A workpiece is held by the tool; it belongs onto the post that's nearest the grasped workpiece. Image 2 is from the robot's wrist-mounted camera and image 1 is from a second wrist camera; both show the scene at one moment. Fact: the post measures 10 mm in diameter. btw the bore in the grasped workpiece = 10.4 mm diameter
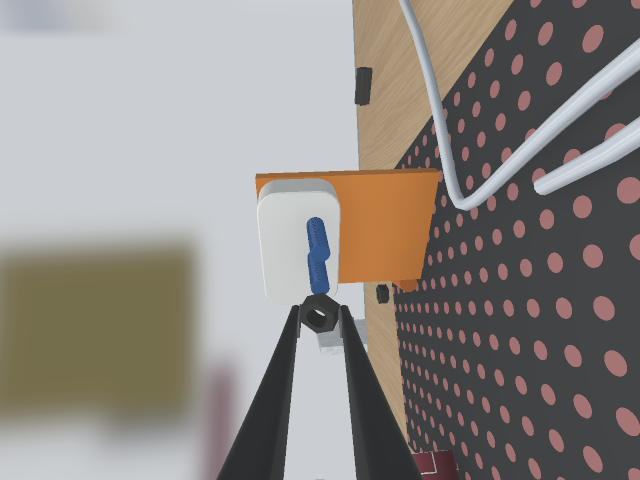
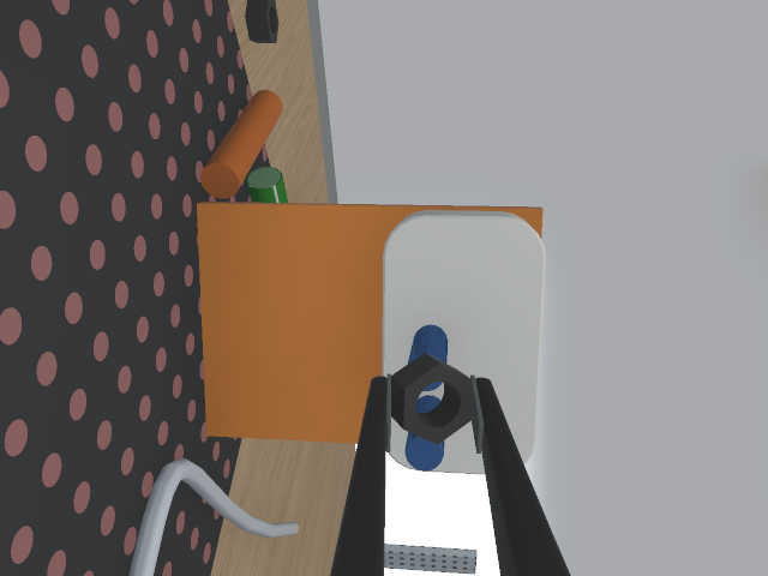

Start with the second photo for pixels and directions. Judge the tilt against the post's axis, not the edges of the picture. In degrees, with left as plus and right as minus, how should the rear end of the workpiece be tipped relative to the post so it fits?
+26°
